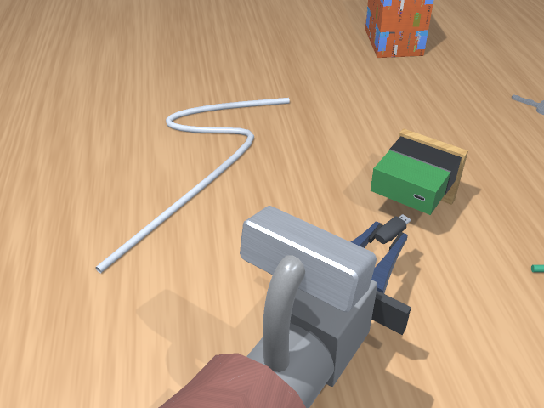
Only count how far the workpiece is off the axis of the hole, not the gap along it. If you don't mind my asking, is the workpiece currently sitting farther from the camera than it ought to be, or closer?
closer
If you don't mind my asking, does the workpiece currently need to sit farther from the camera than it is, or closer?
farther
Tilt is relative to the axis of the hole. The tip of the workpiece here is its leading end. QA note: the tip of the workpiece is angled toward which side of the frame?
Right
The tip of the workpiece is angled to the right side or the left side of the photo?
It is angled to the right side.
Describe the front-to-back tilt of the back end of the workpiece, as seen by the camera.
Leaning away from the camera
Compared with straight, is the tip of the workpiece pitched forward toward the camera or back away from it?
The tip is pitched forward toward the camera.
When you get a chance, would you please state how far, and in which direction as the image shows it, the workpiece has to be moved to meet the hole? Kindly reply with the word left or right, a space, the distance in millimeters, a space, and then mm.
left 1.4 mm
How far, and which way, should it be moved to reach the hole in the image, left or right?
1.4 mm left
